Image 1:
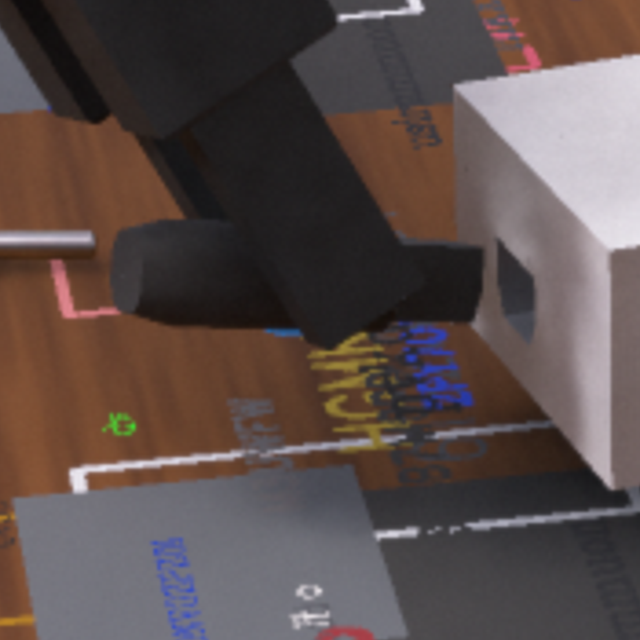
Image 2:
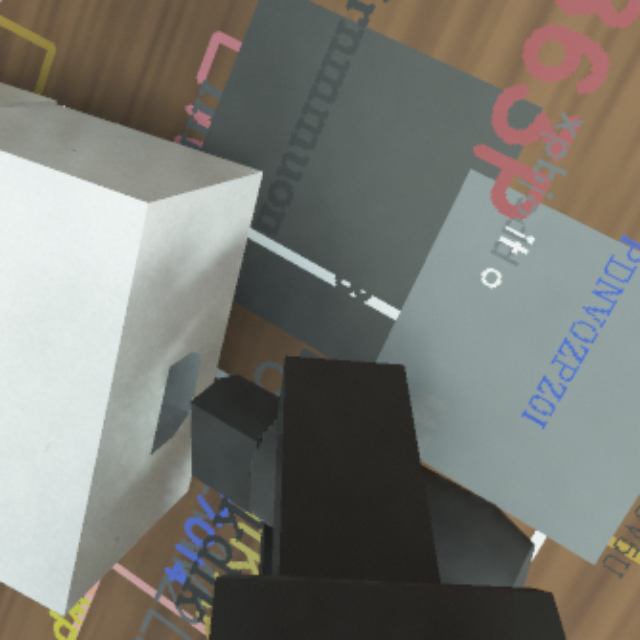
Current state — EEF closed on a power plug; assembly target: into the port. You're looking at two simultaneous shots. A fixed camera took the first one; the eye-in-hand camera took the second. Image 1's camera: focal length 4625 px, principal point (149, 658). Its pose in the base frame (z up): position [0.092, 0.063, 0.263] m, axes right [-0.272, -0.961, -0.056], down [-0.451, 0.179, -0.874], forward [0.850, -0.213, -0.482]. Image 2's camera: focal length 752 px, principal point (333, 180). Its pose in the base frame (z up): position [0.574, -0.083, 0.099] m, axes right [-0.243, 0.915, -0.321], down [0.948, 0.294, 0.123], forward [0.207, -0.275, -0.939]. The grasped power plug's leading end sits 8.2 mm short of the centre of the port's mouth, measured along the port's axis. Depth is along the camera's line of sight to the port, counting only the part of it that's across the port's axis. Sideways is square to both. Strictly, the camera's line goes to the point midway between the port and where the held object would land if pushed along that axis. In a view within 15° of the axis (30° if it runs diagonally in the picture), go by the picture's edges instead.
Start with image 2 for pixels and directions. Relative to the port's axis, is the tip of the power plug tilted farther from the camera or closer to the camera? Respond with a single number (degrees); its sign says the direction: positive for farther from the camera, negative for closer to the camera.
11
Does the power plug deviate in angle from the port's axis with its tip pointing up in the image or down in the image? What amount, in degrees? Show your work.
Tip at (213, 418)
30 mm back along its center line: (385, 520)
If it were straight, that would be at (401, 500)
The difference has a component of 24.3 px down in the image
At about 7.87 px/mm, that's 24.3 / 7.87 = 3.1 mm
Its back end leans asin(3.1 / 30) = 6° that way, so its tip points up in the image
Answer: 6 degrees up
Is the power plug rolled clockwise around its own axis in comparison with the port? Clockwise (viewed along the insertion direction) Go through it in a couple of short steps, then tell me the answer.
Across its tip, its midline runs from (189, 439) to (236, 398)
Matched to the port, that would run from (190, 430) to (235, 407)
So it's rolled about 18° counterclockwise
Answer: No
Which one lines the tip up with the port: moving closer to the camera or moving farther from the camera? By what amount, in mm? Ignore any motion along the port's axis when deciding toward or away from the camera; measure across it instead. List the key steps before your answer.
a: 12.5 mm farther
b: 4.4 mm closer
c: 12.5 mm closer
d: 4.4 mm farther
Image 2: tip at (213, 418), port at (178, 397)
Image 1: tip at (462, 281), port at (516, 294)
Let g be the gap along the axis, d the offset away from image 2's camera, and s the offset downward in image 2
s ≈ 0.7 mm
In image 2 it looks 6.1 mm out along the axis: 0.93 g + 0.36 d = 6.1
In image 1 it looks -2.9 mm across the axis (down is positive): 0.52 d - 0.85 s = -2.9
Solving: g = 8.3 mm, d = -4.4 mm
Answer: d
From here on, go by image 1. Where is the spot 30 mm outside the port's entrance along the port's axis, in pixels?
(306, 330)
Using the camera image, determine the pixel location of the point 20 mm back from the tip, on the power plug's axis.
(324, 277)
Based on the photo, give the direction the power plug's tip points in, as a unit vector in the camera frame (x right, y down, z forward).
[0.95, 0.00, 0.32]
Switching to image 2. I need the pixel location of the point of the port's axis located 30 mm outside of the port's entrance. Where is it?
(352, 473)
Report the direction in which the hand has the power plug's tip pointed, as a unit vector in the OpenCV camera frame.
[-0.83, -0.30, 0.47]
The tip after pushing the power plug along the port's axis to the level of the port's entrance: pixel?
(167, 397)
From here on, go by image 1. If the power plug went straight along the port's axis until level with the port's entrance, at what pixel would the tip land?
(519, 271)
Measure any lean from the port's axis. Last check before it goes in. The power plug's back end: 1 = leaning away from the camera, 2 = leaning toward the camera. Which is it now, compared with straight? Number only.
2
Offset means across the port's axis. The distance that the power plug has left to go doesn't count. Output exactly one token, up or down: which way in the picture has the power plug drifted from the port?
up
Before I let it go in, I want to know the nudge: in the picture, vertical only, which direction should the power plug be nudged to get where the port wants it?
Down
